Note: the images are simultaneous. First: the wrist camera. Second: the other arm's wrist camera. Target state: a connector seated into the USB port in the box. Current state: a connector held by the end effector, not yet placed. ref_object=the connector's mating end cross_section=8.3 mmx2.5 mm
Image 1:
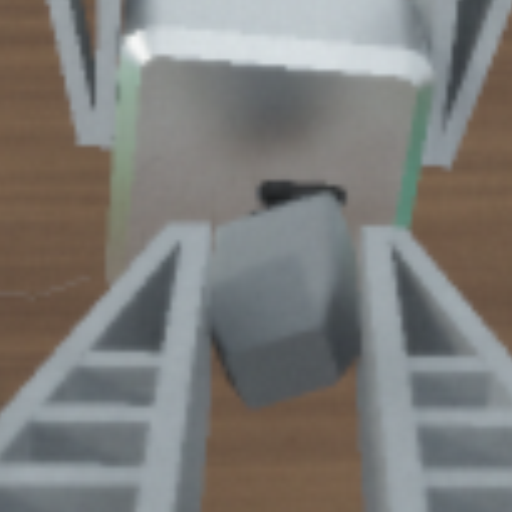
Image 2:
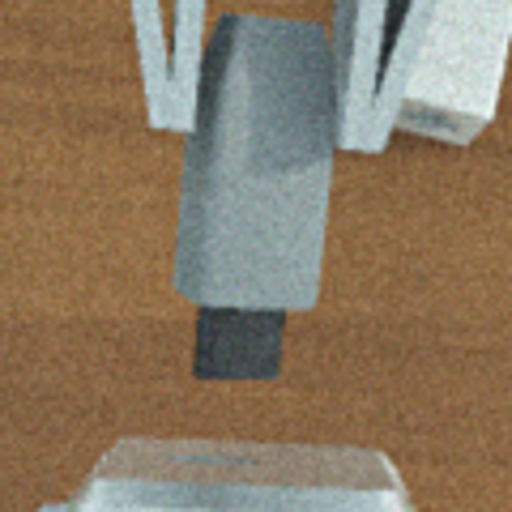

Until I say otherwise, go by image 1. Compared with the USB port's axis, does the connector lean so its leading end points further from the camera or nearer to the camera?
further

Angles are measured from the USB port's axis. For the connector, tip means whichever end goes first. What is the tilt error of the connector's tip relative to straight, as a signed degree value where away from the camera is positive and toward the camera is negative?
+9°

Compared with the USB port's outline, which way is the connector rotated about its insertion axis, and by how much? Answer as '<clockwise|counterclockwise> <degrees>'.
counterclockwise 26

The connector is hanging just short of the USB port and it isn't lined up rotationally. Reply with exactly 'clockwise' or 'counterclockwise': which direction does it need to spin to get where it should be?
clockwise

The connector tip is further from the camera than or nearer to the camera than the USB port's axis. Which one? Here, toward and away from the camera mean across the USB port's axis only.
nearer

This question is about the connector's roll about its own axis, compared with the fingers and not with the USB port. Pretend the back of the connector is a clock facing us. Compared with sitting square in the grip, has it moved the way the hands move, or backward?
It has moved backward, 20°.

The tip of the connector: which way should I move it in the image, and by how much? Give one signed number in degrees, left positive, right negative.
2°

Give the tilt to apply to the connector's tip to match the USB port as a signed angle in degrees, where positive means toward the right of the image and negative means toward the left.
-2°

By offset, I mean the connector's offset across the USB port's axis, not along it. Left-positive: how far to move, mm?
-1.6 mm

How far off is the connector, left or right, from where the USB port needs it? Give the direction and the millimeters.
1.6 mm left
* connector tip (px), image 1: (286, 213)
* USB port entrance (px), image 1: (301, 196)
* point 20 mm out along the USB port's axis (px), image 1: (314, 312)
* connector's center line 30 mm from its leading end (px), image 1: (284, 365)
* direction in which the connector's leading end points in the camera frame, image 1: [-0.03, -0.42, 0.91]
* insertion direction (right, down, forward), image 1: [-0.08, -0.55, 0.83]
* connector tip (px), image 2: (235, 377)
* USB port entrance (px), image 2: (210, 459)
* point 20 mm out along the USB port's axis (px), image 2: (217, 239)
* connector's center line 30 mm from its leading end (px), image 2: (271, 25)
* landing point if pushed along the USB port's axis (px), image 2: (232, 465)
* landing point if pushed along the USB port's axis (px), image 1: (282, 170)
